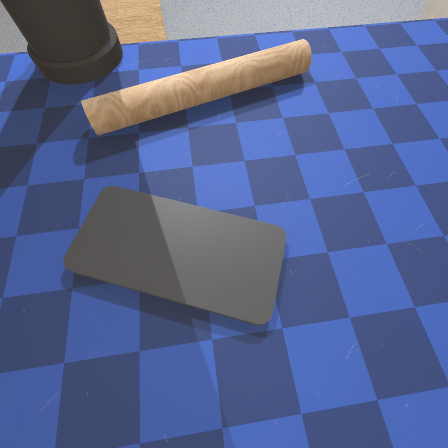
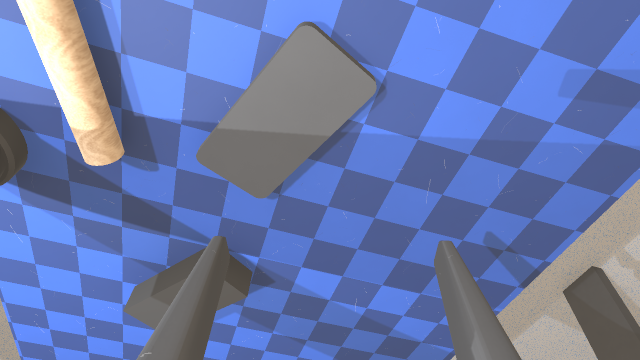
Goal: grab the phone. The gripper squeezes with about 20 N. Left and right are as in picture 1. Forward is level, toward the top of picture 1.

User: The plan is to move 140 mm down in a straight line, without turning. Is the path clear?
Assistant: Yes
